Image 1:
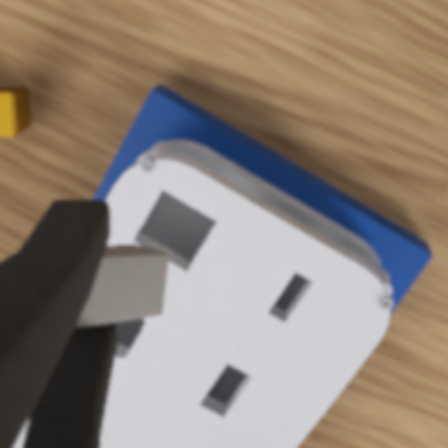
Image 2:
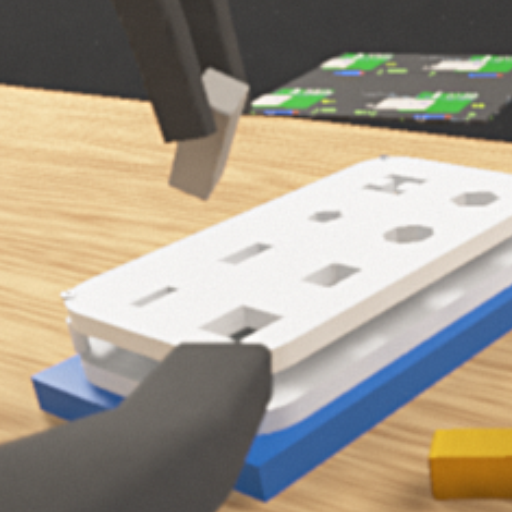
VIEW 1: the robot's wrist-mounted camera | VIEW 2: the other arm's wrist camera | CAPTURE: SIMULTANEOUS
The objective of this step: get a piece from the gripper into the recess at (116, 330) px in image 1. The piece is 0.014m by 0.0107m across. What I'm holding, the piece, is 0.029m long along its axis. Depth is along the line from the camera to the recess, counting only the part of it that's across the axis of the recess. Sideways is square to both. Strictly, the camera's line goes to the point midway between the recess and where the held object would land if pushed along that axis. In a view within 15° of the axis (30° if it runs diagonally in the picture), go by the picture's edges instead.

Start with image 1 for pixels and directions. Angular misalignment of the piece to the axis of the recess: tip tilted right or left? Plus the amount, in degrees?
right, 33°
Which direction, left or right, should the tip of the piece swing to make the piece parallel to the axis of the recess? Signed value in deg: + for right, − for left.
-33
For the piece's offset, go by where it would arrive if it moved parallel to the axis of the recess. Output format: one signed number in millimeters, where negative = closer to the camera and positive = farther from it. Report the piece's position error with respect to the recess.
-43
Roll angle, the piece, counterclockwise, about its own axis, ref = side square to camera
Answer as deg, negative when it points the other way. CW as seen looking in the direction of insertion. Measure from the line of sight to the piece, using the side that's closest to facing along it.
-15
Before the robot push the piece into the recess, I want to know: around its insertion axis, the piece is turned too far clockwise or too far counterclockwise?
Too far counterclockwise
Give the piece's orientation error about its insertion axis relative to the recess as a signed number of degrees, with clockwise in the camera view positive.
-28°
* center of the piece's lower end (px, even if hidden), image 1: [148, 279]
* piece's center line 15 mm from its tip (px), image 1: [100, 283]
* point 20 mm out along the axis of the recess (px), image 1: [98, 363]
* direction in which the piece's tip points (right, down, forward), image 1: [0.52, 0.08, 0.85]
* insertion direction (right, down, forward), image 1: [0.07, -0.24, 0.97]
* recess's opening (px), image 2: [331, 274]
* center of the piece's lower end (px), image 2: [196, 179]
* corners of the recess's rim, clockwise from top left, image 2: [297, 280], [334, 261], [365, 269], [329, 288]
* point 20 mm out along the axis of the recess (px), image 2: [322, 213]
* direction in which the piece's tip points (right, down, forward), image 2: [-0.39, 0.62, 0.68]
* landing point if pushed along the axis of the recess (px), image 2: [225, 330]
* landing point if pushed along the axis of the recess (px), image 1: [184, 215]
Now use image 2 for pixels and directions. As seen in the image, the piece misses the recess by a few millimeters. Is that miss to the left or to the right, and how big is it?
To the left, 32 mm
